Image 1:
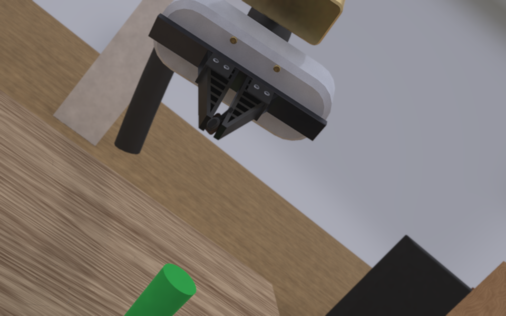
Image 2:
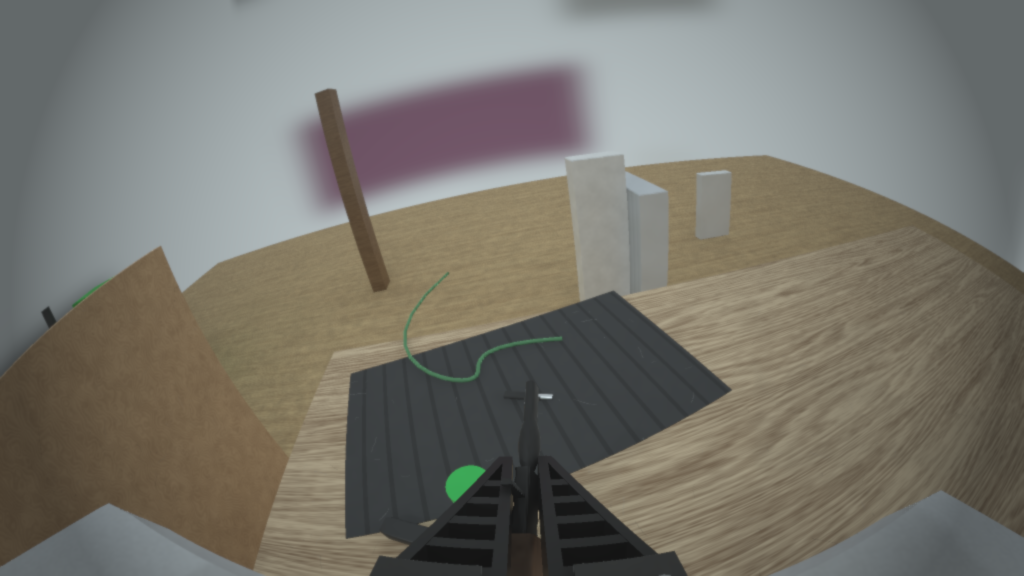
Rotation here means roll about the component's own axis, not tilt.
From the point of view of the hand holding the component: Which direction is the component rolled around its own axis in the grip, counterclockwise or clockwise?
counterclockwise
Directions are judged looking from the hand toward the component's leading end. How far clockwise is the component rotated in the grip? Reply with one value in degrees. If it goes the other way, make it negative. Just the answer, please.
-18
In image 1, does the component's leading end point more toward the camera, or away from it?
toward
